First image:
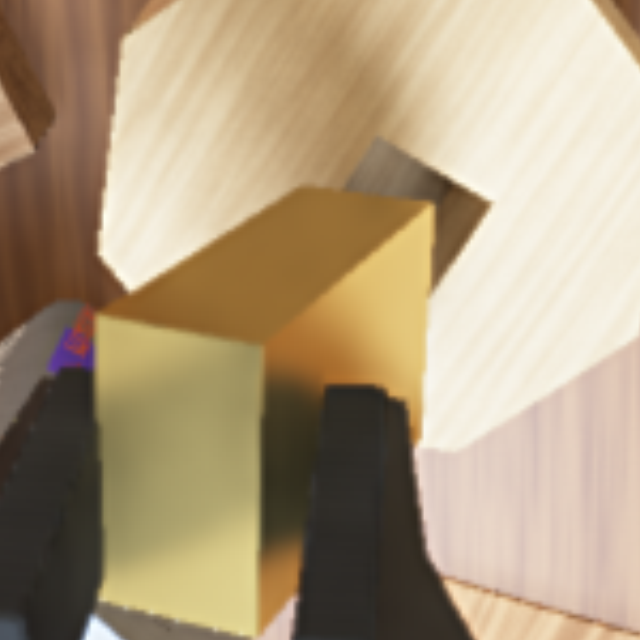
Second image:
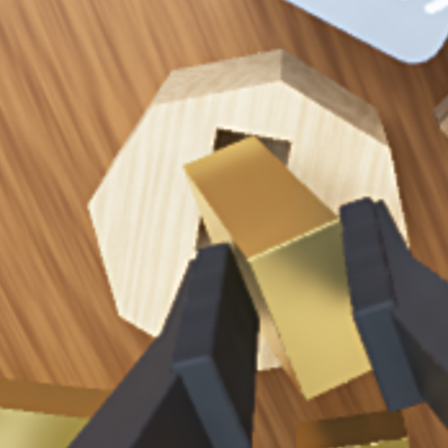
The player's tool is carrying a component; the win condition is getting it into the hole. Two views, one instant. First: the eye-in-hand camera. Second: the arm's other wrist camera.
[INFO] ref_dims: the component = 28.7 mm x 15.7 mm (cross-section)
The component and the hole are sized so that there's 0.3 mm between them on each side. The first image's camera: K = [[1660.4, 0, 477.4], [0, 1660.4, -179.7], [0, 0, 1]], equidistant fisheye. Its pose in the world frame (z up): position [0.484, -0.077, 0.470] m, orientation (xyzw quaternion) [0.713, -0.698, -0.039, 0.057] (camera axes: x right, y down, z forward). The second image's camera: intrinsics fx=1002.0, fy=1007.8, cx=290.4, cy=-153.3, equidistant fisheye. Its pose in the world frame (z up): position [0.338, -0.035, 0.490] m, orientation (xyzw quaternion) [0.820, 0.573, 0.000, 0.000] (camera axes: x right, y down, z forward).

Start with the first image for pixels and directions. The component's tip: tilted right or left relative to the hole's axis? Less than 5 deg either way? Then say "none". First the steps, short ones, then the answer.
Tip at [362, 313]
30 mm back along its center line: [261, 404]
If it were straight, that would be at [349, 440]
The difference has a component of 91.2 px left
At about 10.31 px/mm, that's 91.2 / 10.31 = 8.8 mm
Its rear end leans asin(8.8 / 30) = 17° that way, so its tip points right
So: Right
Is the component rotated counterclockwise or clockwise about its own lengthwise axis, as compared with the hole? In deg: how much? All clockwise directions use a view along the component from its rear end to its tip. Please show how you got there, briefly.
Across its tip, its midline runs from [297, 302] to [428, 323]
Matched to the hole, that would run from [307, 272] to [418, 353]
So it's rolled about 30° counterclockwise
So: Counterclockwise, 30 deg
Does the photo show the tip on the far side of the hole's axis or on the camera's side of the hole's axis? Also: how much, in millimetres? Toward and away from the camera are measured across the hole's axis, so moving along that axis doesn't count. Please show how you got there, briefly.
The first image: tip at [362, 313], hole at [372, 265]
The second image: tip at [241, 211], hole at [242, 198]
Let g be the gap along the axis, d the offset away from the first image's camera, and s the offset to the right in the first image
s ≈ -0.6 mm
In the first image it looks 5.5 mm out along the axis: 0.4 g + 0.92 d = 5.5
In the second image it looks 2.8 mm out along the axis: 0.34 g - 0.86 d + 0.37 s = 2.8
Solving: g = 11.4 mm, d = 1.0 mm
So: Far side, 1.0 mm
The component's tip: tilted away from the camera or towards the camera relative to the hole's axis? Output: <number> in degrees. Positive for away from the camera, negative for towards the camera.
4
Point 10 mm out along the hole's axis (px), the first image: [369, 300]
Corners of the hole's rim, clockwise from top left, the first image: [376, 134], [494, 202], [368, 388], [253, 325]
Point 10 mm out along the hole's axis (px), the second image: [240, 214]
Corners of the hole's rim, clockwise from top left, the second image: [216, 127], [292, 141], [267, 265], [193, 251]
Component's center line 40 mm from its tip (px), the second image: [303, 289]
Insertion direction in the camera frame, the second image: [0.00, 0.00, 1.00]
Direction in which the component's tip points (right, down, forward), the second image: [-0.30, 0.01, 0.95]
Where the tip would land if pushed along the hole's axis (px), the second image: [243, 192]
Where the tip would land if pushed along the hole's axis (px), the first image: [366, 273]
